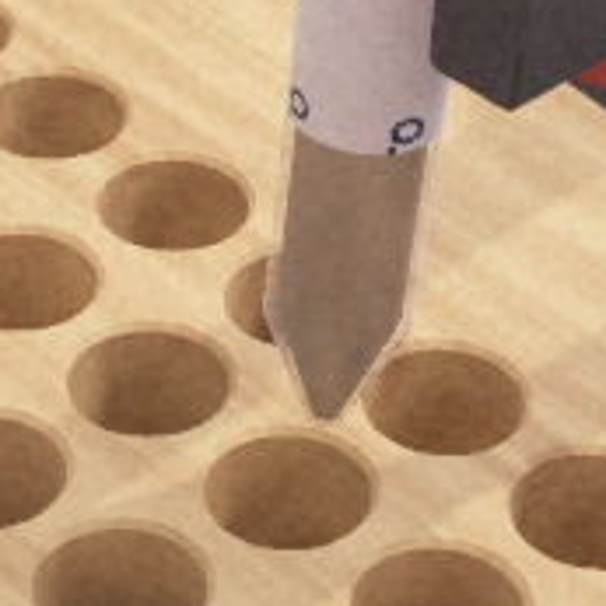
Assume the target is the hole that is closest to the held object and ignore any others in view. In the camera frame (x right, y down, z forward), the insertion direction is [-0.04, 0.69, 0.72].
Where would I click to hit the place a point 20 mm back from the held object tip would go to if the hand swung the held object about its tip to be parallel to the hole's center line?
(333, 256)

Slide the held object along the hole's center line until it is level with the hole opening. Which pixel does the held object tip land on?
(319, 490)

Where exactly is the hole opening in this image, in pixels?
(287, 486)

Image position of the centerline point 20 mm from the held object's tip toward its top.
(345, 254)

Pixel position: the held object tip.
(324, 416)

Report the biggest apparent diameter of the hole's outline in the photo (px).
170

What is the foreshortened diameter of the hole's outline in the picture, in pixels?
114

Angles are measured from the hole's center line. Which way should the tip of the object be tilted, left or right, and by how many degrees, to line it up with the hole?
Right, 3 degrees

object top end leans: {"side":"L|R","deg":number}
{"side":"R","deg":3}

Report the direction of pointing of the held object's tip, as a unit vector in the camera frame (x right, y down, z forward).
[-0.10, 0.70, 0.70]

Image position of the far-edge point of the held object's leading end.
(324, 404)

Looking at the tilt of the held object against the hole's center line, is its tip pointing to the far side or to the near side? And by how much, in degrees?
1 deg to the near side

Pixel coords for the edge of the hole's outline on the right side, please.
(372, 490)

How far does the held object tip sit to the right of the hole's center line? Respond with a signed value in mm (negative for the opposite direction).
3.3

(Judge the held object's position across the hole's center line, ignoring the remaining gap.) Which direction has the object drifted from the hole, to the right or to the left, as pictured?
It has drifted to the right.

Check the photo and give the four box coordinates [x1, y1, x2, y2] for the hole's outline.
[202, 429, 372, 544]
